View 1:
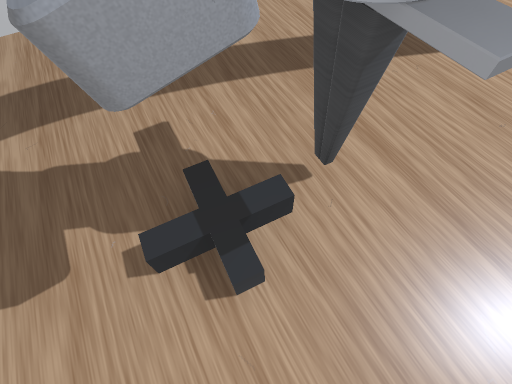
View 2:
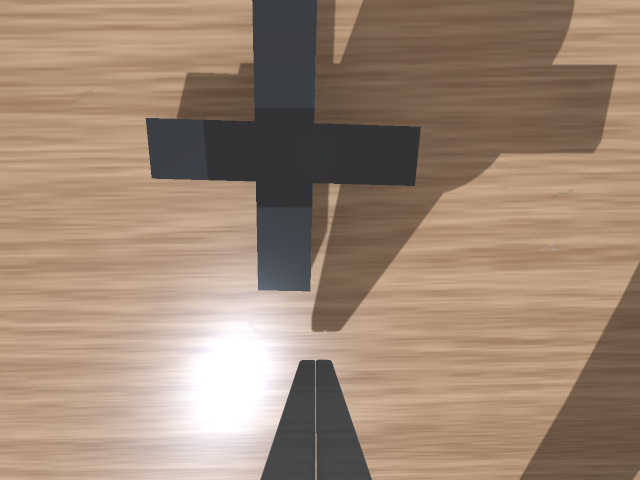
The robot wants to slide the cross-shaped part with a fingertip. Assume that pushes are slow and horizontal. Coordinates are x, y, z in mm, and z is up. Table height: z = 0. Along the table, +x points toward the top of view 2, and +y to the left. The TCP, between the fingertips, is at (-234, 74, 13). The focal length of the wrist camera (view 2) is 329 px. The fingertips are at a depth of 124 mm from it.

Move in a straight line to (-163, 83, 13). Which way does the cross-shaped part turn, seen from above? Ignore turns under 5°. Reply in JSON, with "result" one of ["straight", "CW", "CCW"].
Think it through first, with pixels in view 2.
The push goes from (315, 365) to (285, 172).
In view 2, it goes mostly up.
The center of mass is at (287, 153).
The push's line passes through the center of mass.
Pushing up, through the center of mass, slides it with almost no turn.
Answer: {"result": "straight"}
